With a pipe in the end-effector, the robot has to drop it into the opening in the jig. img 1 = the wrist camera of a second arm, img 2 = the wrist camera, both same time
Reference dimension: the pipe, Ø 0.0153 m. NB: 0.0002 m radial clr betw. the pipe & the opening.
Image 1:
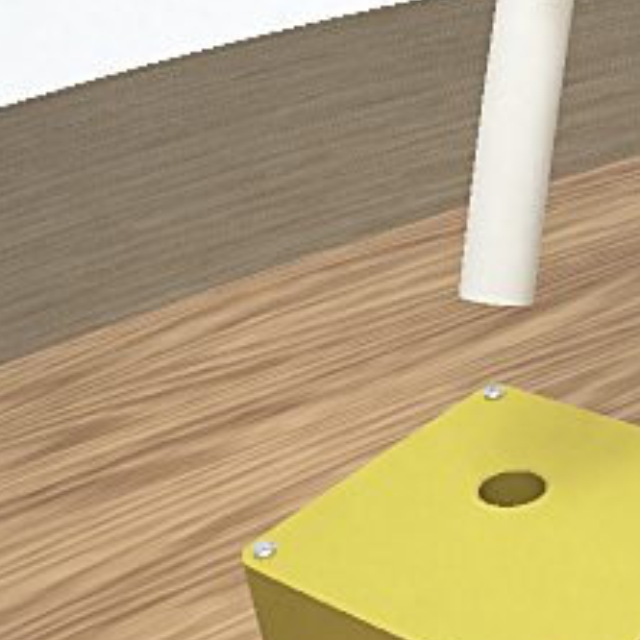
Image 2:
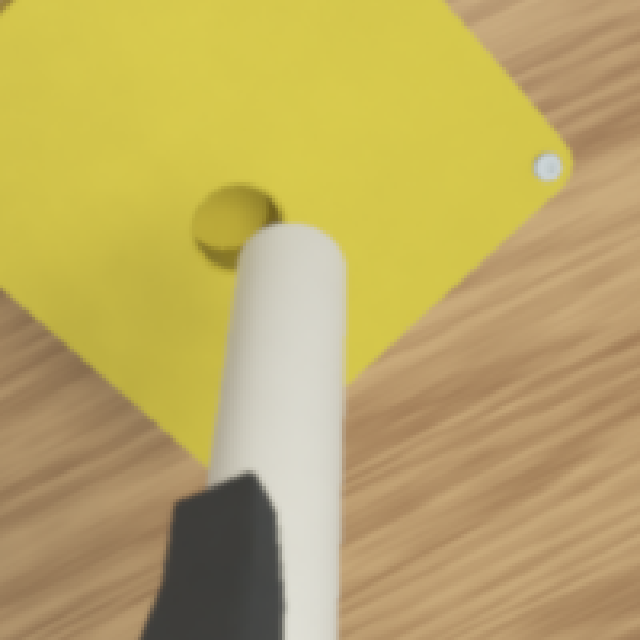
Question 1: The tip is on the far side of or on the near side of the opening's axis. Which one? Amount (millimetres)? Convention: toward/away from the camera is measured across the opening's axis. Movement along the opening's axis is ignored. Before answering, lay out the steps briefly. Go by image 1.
Image 1: tip at (496, 298), opening at (512, 485)
Image 2: tip at (291, 270), opening at (239, 229)
Let g be the gap along the axis, d the offset away from image 1's camera, and s the offset to the right in image 1
s ≈ 0.8 mm
In image 1 it looks 38.2 mm out along the axis: 0.85 g + 0.53 d = 38.2
In image 2 it looks 8.8 mm out along the axis: 0.29 g + 0.78 d - 0.55 s = 8.8
Solving: g = 48.9 mm, d = -6.3 mm
So: Near side, 6.3 mm
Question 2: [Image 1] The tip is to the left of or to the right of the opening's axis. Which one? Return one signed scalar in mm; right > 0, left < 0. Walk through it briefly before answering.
Tip at (496, 298), opening at (512, 485)
Gap along the axis ≈ 49.1 mm
Pushed straight in, it lands at (517, 500)
Its miss has a component of 3.6 px right
Scale that way ≈ 4.45 px/mm
Offset = 3.6 / 4.45 = 0.8 mm
So: 0.8
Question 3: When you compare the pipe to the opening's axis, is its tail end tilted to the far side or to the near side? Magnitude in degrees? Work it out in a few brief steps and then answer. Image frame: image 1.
If it were straight, the pipe would be seen about 66° from end-on
It's seen about 82° from end-on
Its tail end leans 82 - 66 = 16° to the far side, so its tip points to the near side
So: Far side, 16°
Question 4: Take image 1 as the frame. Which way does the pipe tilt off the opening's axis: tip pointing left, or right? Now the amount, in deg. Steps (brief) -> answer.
Tip at (496, 298)
50 mm back along its center line: (527, 54)
If it were straight, that would be at (477, 61)
The difference has a component of 52.2 px right
At about 5.12 px/mm, that's 52.2 / 5.12 = 10.2 mm
Its tail end leans asin(10.2 / 50) = 12° that way, so its tip points left
So: Left, 12°
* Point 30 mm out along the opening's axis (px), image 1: (499, 367)
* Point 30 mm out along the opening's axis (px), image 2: (269, 276)
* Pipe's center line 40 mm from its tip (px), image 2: (277, 443)
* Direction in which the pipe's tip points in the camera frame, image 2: [0.09, -0.72, 0.69]
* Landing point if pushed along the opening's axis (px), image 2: (237, 194)
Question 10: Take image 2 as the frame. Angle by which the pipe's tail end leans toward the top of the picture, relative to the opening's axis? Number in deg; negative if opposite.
-15
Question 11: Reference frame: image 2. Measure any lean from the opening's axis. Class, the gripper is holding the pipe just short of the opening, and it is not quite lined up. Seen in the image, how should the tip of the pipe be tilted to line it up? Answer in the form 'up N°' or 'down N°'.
down 15°
